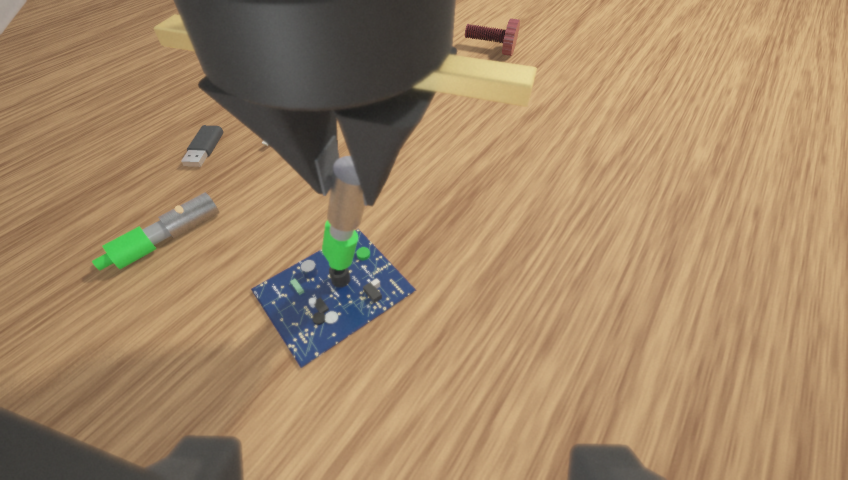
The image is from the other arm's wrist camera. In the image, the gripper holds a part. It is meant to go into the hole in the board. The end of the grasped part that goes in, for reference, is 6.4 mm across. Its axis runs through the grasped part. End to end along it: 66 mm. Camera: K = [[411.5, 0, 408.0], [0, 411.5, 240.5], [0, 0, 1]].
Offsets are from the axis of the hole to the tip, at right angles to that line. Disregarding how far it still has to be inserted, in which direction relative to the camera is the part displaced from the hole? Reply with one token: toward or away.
toward
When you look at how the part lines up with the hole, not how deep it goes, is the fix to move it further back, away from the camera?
Yes
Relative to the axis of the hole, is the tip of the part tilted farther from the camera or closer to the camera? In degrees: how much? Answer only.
Farther, 9°
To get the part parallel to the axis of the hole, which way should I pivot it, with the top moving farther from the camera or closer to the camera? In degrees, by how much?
Farther, 9°
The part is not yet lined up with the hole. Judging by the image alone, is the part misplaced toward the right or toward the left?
Toward the left
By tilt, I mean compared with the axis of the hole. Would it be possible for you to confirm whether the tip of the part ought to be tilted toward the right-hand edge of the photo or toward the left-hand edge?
It ought to be tilted toward the right-hand edge.
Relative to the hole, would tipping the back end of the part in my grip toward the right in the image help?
No
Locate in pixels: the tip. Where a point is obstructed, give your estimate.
[335, 263]
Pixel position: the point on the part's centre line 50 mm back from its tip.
[348, 198]
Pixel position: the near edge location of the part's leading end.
[336, 269]
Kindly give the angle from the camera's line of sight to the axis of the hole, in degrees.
37°
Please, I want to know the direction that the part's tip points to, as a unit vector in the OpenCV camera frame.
[-0.24, 0.55, 0.80]
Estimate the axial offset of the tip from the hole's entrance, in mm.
6.9 mm
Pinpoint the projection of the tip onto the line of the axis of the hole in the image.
[336, 261]
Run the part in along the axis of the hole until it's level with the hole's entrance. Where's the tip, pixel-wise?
[337, 271]
